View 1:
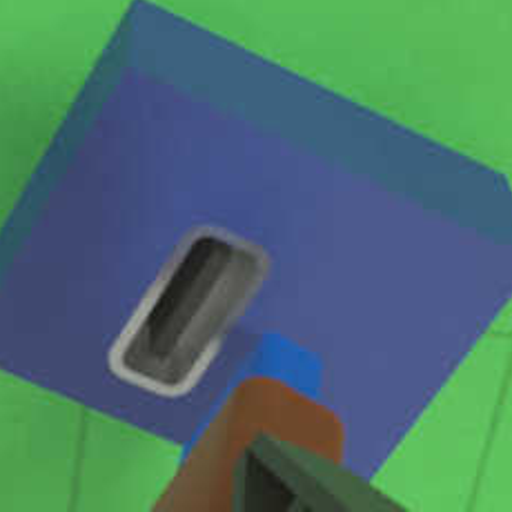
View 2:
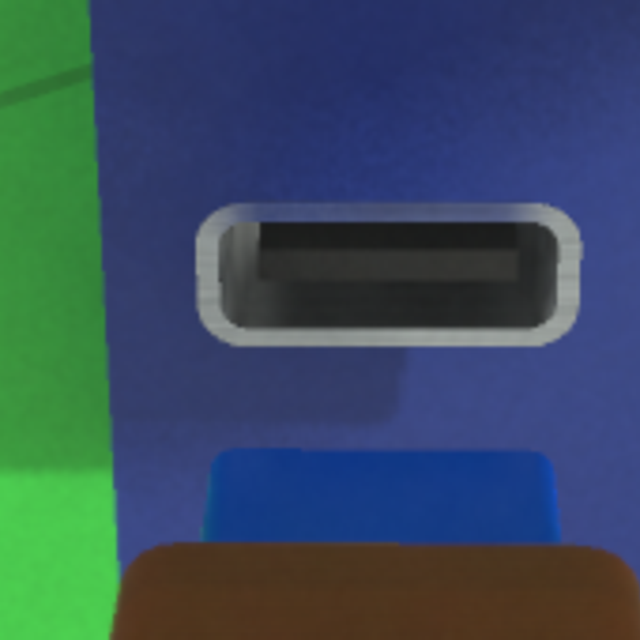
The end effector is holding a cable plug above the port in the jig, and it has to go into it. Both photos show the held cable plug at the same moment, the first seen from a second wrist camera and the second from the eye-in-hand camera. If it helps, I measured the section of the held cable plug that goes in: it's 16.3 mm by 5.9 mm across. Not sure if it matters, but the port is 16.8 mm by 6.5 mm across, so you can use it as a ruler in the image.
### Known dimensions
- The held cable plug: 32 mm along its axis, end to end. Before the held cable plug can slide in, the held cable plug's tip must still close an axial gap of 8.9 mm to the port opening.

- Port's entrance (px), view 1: (188, 312)
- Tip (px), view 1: (250, 409)
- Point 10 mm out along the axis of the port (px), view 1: (187, 387)
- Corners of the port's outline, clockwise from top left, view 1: (201, 230), (264, 259), (177, 390), (115, 363)
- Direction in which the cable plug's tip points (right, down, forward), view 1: [0.17, -0.31, 0.93]
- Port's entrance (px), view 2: (388, 275)
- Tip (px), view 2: (382, 503)
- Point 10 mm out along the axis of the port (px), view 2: (389, 411)
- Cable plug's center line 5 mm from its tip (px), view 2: (381, 564)
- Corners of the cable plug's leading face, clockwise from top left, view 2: (210, 445), (554, 447), (552, 560), (211, 558)
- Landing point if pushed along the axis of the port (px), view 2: (381, 378)
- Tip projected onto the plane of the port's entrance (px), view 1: (247, 342)

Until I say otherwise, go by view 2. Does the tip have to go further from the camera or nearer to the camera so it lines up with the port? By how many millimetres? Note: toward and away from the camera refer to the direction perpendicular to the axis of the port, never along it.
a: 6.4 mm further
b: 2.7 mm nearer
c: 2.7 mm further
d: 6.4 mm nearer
d

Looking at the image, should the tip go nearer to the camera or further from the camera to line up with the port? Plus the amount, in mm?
6.4 mm nearer

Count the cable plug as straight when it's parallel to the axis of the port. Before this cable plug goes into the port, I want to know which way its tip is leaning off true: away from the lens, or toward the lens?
Away from the lens

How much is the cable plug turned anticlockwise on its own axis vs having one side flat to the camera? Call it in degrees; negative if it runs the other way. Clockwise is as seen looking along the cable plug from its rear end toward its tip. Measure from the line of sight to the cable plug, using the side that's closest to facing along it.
+0.8

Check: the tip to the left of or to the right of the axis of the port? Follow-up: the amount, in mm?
0.4 mm left

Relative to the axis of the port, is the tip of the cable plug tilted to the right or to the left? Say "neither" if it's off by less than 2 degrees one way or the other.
neither

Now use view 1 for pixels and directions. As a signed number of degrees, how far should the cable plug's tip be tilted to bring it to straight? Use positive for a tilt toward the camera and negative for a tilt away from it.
+4.5°
